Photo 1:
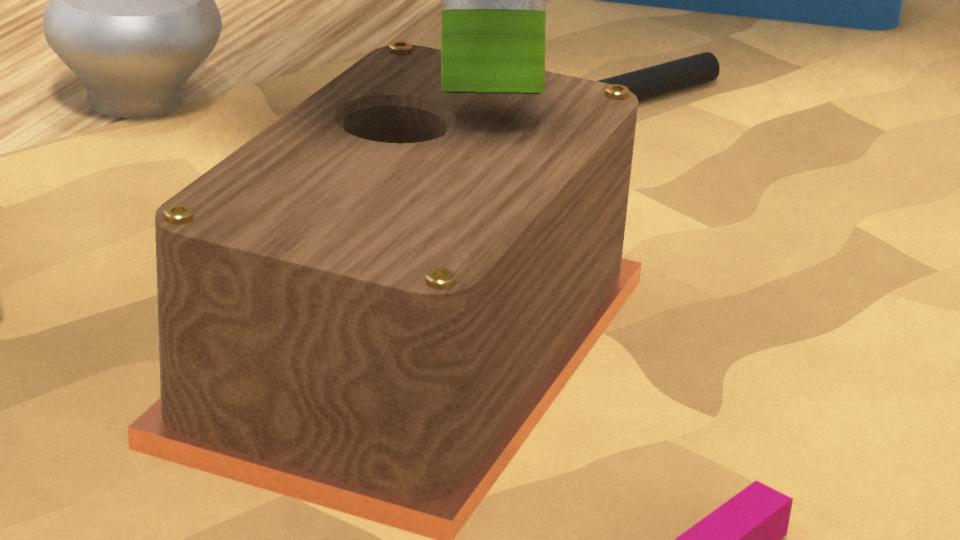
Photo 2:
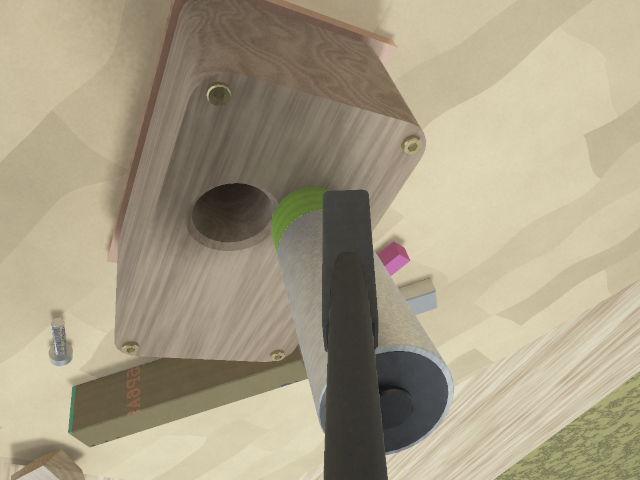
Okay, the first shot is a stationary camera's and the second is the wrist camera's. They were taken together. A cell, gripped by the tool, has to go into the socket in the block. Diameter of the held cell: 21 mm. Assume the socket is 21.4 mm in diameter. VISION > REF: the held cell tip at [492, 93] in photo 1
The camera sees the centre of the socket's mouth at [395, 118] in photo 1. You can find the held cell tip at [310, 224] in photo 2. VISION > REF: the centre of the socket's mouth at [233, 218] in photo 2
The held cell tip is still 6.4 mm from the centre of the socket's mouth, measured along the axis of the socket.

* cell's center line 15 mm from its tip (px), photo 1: [493, 18]

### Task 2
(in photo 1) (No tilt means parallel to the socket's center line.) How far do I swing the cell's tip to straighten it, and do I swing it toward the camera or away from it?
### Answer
21.9°, away from the camera

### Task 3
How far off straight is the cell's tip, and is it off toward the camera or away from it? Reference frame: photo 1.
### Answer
21.9°, toward the camera
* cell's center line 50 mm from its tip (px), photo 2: [355, 330]

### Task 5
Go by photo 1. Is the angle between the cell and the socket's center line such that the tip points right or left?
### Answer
right

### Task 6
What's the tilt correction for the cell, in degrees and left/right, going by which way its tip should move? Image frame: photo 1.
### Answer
2.4° left
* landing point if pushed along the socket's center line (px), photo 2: [305, 208]

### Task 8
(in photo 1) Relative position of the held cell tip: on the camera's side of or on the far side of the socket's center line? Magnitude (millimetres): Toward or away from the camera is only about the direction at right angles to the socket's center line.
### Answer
far side, 0.6 mm
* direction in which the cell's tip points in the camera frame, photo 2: [-0.18, -0.41, 0.90]
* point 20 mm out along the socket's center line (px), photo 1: [398, 25]
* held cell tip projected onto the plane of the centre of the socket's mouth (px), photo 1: [490, 122]
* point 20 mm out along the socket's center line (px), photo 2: [243, 275]

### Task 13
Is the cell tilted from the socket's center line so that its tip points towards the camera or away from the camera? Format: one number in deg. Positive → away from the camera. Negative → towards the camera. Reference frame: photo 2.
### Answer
22.0

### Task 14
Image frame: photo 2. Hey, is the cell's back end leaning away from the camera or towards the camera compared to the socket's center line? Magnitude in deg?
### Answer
towards, 22.0°
